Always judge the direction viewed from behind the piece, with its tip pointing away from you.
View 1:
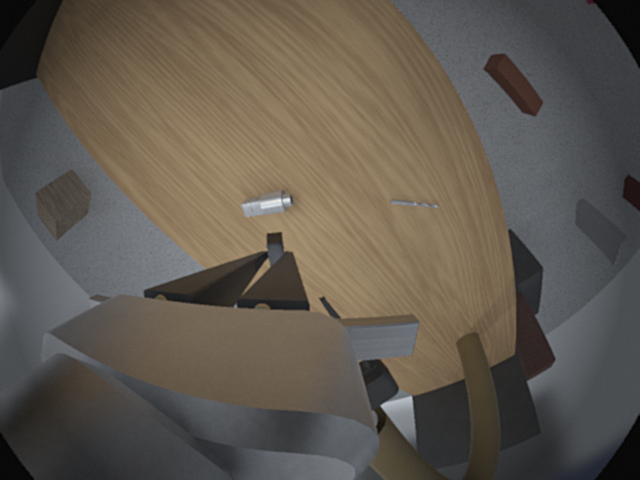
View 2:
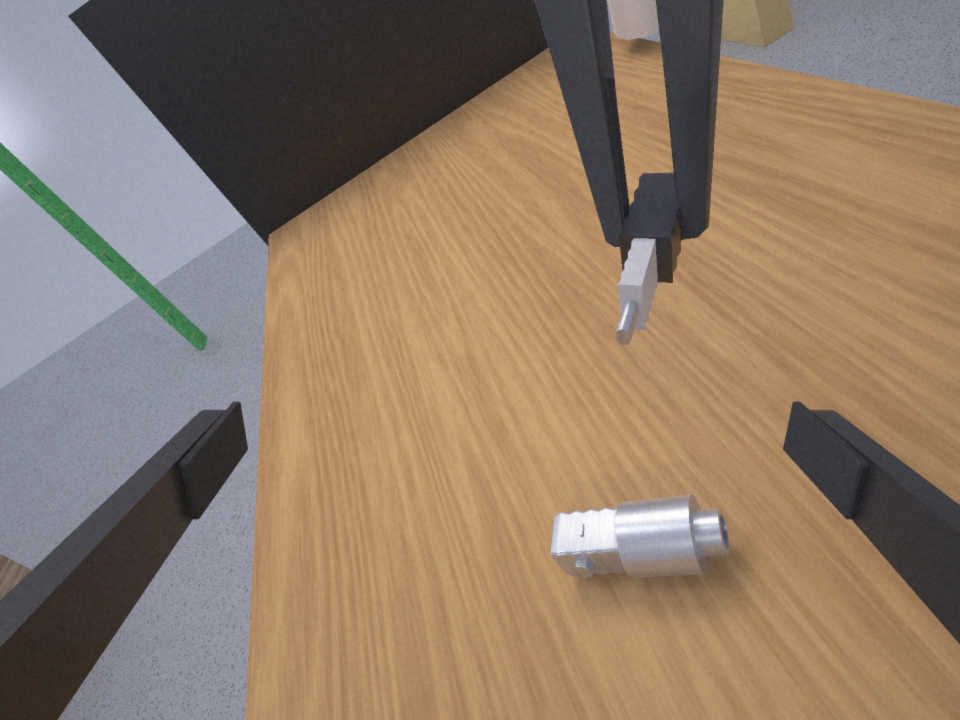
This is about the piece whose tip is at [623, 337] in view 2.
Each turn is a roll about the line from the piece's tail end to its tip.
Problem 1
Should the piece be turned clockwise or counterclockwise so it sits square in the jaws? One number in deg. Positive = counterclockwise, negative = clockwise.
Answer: -10
